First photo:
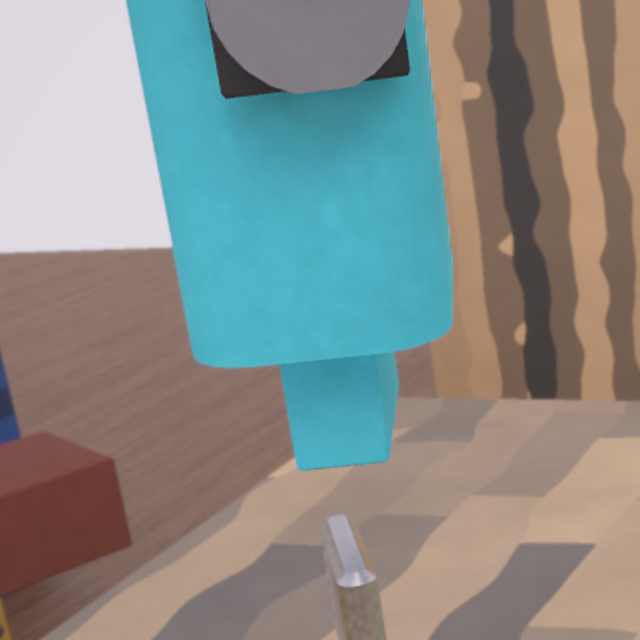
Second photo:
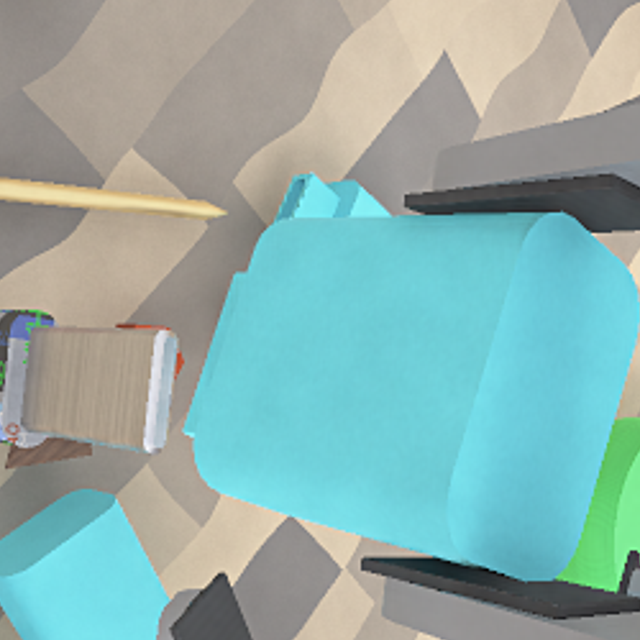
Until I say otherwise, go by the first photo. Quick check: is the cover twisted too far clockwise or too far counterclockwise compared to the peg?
clockwise
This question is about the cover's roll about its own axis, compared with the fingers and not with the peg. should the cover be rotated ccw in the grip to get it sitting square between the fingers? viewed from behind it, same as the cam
yes
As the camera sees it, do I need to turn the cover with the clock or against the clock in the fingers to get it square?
against
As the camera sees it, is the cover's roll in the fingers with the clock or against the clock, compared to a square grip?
with the clock
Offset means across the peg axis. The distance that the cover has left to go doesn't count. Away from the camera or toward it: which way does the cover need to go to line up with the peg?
toward
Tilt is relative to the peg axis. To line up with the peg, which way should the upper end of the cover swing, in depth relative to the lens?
Away from the lens
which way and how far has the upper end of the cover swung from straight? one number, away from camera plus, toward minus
-2°
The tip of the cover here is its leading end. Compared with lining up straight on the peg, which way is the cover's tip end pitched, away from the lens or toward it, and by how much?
Away from the lens, 2°
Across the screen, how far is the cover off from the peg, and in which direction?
2.6 mm to the right
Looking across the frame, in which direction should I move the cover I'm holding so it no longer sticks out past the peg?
To the left.
